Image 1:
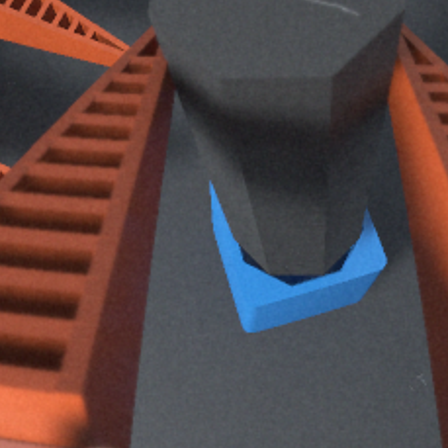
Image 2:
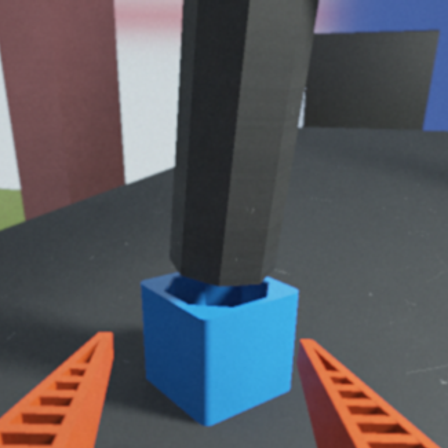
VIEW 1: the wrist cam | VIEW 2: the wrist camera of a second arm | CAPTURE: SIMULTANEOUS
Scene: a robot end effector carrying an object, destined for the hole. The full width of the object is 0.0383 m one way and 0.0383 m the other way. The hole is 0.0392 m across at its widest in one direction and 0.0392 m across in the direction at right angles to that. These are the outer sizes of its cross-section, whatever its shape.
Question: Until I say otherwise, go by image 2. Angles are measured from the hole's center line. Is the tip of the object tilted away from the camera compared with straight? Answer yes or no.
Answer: yes
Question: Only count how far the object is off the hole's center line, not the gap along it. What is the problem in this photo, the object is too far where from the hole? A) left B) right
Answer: B
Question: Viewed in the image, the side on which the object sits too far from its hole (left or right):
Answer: Right
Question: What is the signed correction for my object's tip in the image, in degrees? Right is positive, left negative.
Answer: 4.8°
